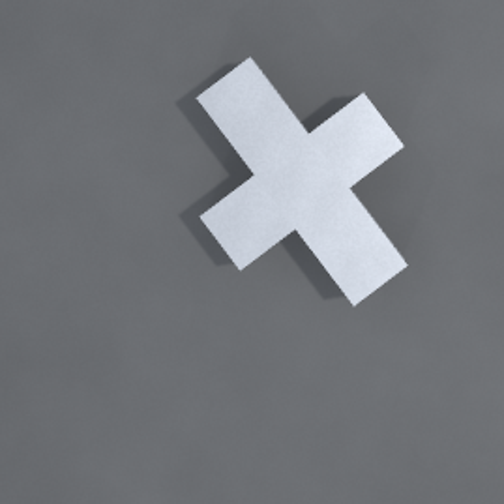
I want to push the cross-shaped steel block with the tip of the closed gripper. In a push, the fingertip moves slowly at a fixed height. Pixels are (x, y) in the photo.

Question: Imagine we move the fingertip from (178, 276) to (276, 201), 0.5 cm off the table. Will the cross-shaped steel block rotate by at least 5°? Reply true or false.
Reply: false

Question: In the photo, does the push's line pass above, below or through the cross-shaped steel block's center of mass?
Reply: Through it

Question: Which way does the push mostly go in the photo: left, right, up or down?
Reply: right
